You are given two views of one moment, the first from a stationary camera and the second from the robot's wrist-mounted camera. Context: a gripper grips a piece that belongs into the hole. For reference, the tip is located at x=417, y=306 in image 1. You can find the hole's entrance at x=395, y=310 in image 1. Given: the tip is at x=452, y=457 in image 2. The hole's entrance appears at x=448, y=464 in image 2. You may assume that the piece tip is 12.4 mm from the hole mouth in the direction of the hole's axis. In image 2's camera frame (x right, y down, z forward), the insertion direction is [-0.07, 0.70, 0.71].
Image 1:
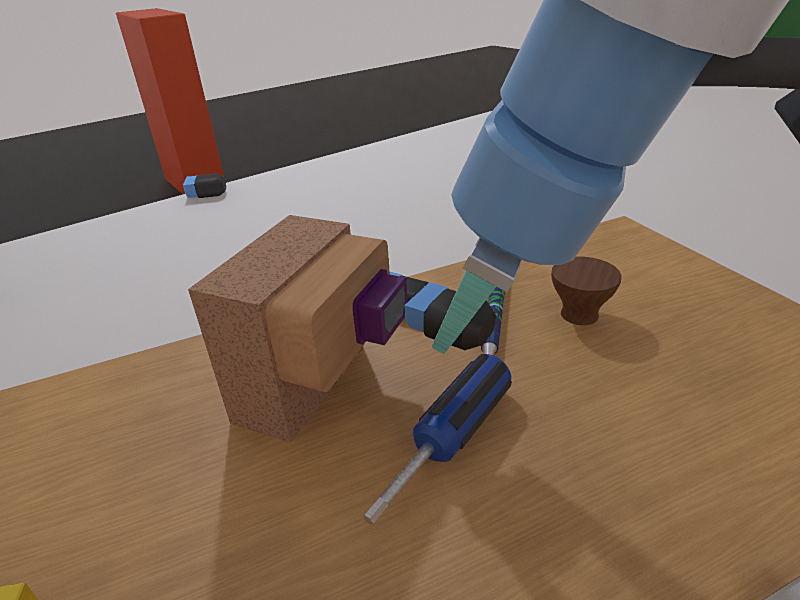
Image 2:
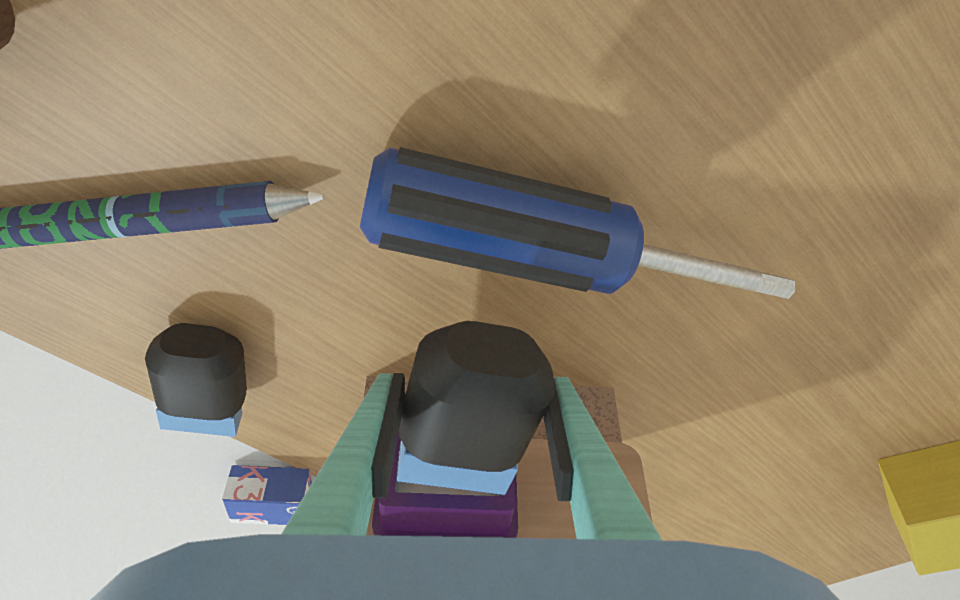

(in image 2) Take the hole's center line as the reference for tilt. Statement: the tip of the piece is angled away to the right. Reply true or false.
false

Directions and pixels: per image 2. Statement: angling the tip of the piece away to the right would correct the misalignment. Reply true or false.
true

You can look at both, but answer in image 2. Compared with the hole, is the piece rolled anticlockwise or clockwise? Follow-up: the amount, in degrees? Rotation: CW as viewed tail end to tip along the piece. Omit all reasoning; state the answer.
0 degrees

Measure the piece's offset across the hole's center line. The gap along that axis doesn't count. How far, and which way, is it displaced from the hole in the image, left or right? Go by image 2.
0.7 mm right

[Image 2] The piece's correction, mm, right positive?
-0.7 mm

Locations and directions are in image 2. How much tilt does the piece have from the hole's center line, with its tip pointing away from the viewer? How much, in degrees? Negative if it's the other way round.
-1

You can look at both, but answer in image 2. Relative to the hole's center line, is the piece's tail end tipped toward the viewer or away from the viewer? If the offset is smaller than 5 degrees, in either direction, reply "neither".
neither

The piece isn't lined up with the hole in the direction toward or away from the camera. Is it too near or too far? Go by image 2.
Too near
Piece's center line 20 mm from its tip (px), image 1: x=454, y=318
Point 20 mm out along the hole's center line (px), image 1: x=432, y=318
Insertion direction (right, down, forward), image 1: [-0.92, -0.18, 0.35]
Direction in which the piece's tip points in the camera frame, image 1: [-0.84, -0.28, 0.46]
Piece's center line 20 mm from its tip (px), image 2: x=472, y=403
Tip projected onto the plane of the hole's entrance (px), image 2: x=450, y=487
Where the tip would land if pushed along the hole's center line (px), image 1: x=394, y=301

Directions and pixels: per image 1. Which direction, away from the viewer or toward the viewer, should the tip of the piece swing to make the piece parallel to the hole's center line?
Toward

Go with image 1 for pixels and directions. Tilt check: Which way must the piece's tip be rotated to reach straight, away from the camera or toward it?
The tip must be rotated 7° toward the camera.

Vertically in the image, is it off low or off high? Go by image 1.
High

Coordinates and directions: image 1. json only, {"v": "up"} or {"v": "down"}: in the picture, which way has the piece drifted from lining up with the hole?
{"v": "up"}

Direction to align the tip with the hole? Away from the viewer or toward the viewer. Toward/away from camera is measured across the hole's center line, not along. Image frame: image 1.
Away

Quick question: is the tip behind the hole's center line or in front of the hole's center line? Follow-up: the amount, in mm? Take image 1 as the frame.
4.0 mm in front
